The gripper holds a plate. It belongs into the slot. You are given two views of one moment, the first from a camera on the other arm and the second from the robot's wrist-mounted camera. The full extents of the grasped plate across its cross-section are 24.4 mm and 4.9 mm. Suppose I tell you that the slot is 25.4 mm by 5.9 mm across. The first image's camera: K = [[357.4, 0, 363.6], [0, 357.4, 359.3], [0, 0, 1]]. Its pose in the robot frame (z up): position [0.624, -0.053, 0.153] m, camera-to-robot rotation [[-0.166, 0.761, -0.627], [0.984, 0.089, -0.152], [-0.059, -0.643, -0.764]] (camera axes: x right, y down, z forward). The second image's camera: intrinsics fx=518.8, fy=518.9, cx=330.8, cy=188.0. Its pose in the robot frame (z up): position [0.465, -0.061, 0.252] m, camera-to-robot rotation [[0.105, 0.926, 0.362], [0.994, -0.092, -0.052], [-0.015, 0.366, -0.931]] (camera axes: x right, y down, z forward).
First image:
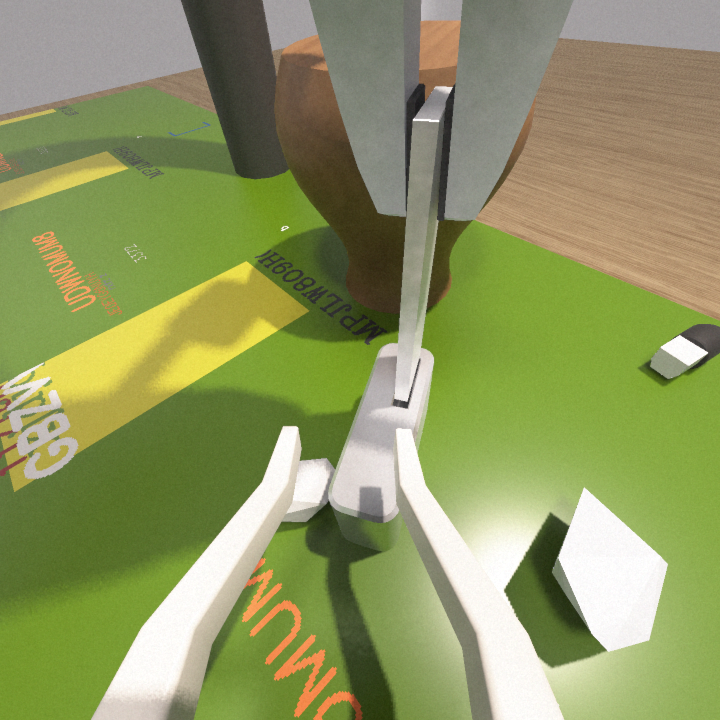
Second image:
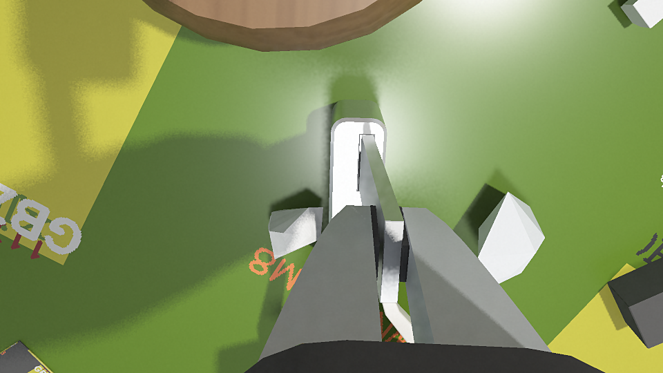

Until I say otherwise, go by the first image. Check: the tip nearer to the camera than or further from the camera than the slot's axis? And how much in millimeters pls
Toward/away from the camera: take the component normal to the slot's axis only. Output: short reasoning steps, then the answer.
The first image: tip at (407, 375), slot at (407, 380)
The second image: tip at (365, 162), slot at (365, 163)
Let g be the gap along the axis, d the offset away from the first image's camera, and s the offset to the right in the first image
s ≈ 0.1 mm
In the first image it looks 1.7 mm out along the axis: 0.6 g + 0.8 d = 1.7
In the second image it looks -0.4 mm out along the axis: 0.32 g - 0.95 d + 0.01 s = -0.4
Solving: g = 1.6 mm, d = 0.9 mm
Answer: 0.9 mm further
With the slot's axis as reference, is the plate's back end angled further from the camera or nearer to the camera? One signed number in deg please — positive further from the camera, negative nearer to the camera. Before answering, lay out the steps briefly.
If it were straight, the plate would be seen about 38° from end-on
It's seen about 39° from end-on
Its back end leans 39 - 38 = 1° further from the camera, so its tip points nearer to the camera
Answer: 1
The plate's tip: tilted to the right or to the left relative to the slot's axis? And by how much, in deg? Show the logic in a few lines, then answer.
Tip at (407, 375)
50 mm back along its center line: (419, 268)
If it were straight, that would be at (413, 270)
The difference has a component of 5.4 px to the right
At about 3.48 px/mm, that's 5.4 / 3.48 = 1.6 mm
Its back end leans asin(1.6 / 50) = 2° that way, so its tip points to the left
Answer: 2 degrees left
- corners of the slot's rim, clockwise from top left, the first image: (406, 355), (420, 357), (407, 408), (392, 404)
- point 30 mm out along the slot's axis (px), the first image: (410, 326)
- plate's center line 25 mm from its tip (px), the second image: (370, 181)
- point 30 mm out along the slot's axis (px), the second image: (369, 189)
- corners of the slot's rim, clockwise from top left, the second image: (360, 134), (374, 135), (371, 191), (357, 190)
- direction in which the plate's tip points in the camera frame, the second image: [-0.01, -0.34, 0.94]
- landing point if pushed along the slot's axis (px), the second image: (365, 161)
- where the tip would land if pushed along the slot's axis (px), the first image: (407, 378)
